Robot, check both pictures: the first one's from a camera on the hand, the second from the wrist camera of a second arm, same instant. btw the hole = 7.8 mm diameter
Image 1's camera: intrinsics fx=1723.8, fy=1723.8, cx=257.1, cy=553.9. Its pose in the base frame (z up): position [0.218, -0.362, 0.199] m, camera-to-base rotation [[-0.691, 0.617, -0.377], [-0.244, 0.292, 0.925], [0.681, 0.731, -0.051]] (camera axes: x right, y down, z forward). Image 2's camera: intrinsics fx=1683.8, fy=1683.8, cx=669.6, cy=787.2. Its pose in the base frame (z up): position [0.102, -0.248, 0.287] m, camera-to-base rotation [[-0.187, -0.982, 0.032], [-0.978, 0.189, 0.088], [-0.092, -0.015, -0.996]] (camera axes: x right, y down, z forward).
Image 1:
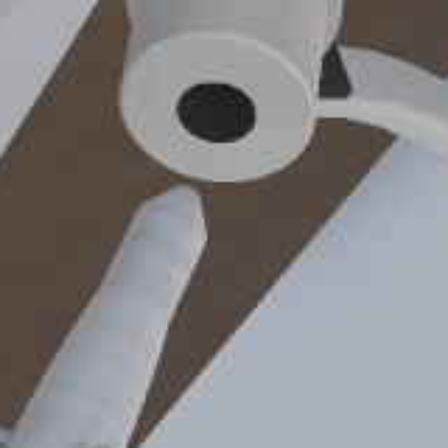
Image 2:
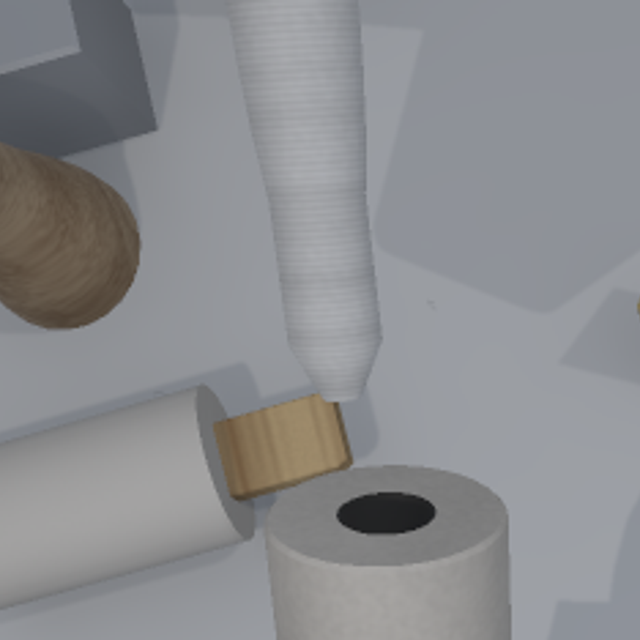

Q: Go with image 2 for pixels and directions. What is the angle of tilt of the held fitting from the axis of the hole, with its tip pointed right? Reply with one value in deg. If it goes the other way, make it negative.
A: 2.5

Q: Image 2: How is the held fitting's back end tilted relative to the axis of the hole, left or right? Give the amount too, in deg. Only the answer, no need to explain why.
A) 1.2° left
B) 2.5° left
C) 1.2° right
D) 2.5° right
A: B

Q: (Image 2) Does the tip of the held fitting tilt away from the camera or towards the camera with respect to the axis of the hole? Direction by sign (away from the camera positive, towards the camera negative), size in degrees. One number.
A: -12.6

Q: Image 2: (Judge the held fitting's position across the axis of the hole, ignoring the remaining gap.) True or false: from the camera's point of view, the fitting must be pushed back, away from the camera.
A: False

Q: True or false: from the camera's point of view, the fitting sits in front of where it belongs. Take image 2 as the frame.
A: False

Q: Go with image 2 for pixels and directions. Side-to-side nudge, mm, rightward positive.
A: 3 mm

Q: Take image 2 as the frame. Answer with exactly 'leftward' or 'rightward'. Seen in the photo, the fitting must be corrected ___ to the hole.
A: rightward
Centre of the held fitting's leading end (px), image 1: (186, 196)
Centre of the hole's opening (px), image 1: (216, 113)
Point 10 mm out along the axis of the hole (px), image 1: (205, 187)
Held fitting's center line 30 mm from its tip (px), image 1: (71, 437)
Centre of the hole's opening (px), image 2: (386, 513)
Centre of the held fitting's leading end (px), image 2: (342, 398)
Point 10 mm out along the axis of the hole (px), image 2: (377, 392)
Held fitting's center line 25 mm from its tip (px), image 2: (298, 44)
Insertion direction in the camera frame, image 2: [-0.03, 0.82, 0.57]
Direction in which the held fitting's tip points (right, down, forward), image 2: [0.05, 0.92, 0.39]
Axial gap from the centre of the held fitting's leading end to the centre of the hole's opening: 9 mm
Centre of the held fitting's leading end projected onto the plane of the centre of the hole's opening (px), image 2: (351, 505)
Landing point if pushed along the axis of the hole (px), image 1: (196, 130)

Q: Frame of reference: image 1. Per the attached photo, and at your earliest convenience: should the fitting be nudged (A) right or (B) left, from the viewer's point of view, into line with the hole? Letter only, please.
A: A

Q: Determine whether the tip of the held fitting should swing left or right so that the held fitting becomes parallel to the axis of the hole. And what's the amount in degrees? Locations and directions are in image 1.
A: Left, 12.6°

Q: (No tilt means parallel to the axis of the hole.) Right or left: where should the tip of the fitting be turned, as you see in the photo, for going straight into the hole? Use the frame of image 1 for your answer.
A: left

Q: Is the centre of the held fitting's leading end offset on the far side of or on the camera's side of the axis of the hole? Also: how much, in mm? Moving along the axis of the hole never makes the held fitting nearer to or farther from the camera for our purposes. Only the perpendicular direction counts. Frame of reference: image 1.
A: Far side, 3 mm

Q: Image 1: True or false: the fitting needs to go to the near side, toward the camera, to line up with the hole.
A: True
